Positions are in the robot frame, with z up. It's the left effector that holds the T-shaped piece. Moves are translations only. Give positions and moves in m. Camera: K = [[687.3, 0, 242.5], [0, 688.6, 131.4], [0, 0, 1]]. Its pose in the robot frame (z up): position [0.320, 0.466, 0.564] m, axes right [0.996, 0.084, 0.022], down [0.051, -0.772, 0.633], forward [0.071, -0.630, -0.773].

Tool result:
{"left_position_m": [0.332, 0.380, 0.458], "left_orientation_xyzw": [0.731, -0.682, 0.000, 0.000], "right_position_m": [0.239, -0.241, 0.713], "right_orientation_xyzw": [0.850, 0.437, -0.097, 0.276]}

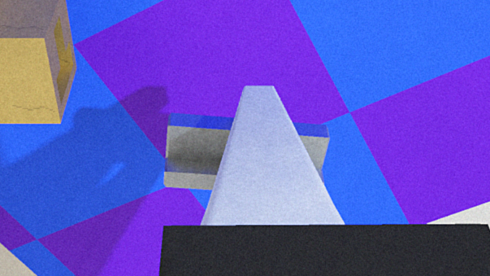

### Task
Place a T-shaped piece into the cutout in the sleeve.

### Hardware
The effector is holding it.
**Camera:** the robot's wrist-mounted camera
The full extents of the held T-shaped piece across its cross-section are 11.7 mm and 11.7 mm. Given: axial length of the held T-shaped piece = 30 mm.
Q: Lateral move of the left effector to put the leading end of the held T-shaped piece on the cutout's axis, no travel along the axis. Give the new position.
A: [0.331, 0.394, 0.450]
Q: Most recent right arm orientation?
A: [0.850, 0.437, -0.097, 0.276]
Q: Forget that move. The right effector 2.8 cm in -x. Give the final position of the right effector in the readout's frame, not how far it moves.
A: [0.211, -0.241, 0.713]
